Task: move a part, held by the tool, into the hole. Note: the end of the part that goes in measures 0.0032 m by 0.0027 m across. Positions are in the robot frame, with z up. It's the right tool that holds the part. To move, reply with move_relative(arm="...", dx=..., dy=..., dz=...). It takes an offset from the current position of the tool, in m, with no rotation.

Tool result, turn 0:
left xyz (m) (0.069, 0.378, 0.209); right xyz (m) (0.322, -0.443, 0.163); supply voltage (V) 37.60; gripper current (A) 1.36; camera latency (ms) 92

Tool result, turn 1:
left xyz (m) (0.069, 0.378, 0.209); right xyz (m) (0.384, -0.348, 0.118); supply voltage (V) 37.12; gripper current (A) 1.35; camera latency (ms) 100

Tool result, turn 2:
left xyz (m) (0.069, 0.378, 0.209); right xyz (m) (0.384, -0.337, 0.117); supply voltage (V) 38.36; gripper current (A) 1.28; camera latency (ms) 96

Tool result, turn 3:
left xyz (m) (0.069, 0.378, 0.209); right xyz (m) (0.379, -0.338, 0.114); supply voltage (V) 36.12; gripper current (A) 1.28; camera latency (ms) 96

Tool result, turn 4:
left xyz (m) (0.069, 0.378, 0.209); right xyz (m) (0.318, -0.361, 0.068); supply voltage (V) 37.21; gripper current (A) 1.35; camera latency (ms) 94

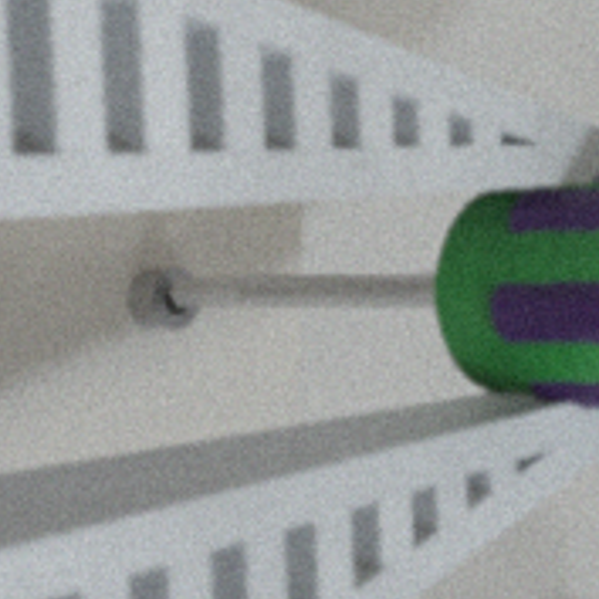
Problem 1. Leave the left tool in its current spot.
move_relative(arm="left", dx=0.000, dy=0.000, dz=0.000)
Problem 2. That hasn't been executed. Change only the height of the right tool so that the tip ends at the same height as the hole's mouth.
move_relative(arm="right", dx=0.000, dy=0.000, dz=-0.001)
